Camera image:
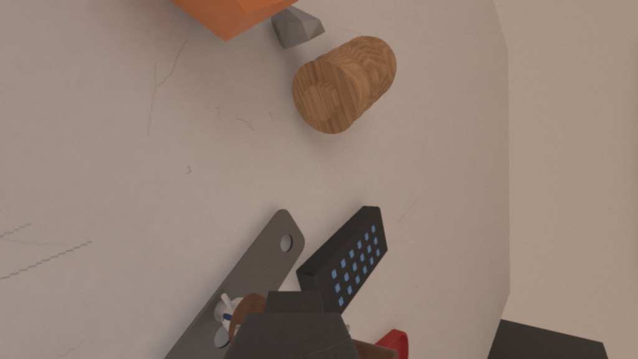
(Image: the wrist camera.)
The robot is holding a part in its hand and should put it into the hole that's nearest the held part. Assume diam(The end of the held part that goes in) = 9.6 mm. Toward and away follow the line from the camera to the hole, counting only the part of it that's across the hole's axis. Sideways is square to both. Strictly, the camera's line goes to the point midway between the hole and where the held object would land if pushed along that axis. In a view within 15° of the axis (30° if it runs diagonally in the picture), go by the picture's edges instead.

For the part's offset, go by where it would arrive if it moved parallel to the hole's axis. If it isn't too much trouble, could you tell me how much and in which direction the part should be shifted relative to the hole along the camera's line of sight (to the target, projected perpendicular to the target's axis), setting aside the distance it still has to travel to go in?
10 mm away from the camera
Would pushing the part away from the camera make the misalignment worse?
No
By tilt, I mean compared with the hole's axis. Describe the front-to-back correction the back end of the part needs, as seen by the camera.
Leaning toward the camera
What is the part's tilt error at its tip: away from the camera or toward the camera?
The tip is off by 11° toward the camera.
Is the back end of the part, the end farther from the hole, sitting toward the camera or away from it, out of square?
Away from it
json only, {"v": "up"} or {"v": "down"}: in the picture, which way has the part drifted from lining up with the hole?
{"v": "up"}
